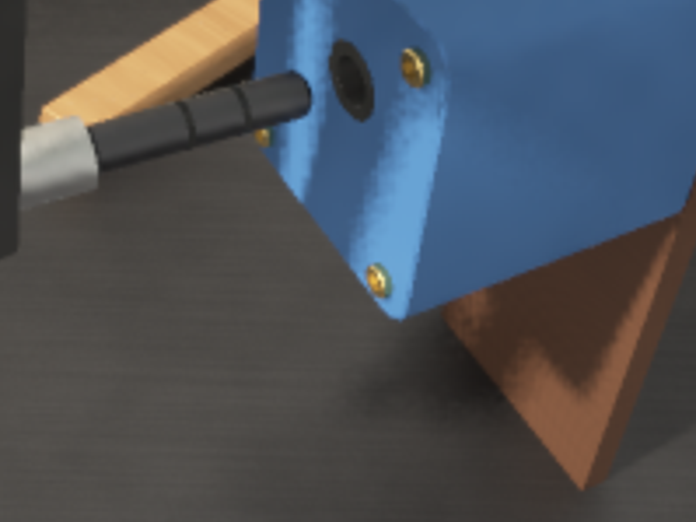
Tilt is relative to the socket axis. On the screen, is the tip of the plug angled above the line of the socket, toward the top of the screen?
No
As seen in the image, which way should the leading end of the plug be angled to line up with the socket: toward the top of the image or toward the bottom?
top
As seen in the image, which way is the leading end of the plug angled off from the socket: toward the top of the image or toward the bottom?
bottom
